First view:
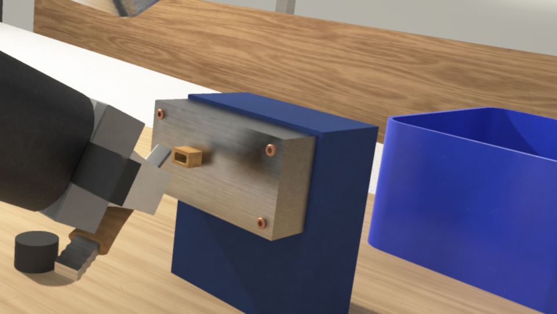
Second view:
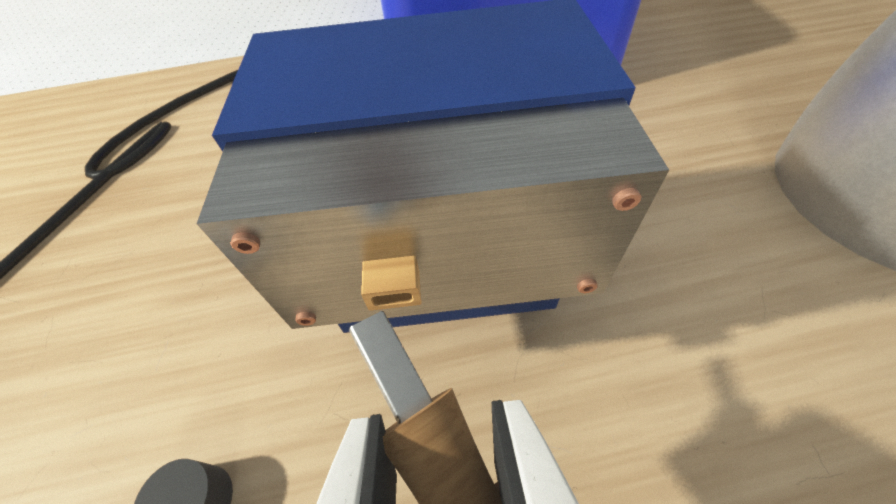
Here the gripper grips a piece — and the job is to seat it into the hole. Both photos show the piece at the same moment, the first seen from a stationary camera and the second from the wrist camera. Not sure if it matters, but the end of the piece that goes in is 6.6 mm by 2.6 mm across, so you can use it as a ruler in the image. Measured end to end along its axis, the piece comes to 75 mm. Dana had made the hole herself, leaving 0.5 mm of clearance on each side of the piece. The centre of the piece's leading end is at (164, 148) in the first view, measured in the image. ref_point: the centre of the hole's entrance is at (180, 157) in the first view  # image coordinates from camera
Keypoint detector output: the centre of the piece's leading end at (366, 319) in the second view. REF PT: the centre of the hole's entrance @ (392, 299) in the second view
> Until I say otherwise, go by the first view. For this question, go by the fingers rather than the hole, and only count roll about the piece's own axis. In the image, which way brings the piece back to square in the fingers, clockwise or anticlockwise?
anticlockwise
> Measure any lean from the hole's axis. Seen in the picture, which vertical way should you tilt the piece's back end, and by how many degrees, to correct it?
Up, 29°
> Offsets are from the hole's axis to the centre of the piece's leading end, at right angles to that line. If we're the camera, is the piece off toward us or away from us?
away from us
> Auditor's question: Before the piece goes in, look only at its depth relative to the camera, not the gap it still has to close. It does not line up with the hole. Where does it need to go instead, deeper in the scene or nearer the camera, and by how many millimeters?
Nearer the camera, 2.9 mm
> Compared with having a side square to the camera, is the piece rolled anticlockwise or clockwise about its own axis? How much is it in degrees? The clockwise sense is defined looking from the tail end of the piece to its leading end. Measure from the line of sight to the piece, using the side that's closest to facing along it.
Anticlockwise, 23 degrees
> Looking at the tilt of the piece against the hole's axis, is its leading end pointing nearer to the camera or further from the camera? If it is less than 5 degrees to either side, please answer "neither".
Further
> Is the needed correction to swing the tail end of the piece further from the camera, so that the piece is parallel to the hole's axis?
Yes
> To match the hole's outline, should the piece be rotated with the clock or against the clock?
against
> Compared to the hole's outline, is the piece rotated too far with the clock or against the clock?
with
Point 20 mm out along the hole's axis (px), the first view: (141, 162)
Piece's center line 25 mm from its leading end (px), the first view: (136, 183)
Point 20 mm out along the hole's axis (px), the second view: (394, 408)
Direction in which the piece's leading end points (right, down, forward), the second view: [-0.50, -0.85, 0.17]
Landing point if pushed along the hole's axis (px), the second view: (366, 293)
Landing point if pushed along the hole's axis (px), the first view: (174, 147)
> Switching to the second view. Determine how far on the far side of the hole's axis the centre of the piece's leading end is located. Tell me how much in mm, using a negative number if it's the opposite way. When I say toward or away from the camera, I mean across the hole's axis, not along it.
-2.5
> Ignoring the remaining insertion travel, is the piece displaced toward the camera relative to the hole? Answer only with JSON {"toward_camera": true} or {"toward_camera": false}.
{"toward_camera": true}
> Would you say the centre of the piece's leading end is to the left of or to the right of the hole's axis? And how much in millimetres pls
Left, 4.7 mm
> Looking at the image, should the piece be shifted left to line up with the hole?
No
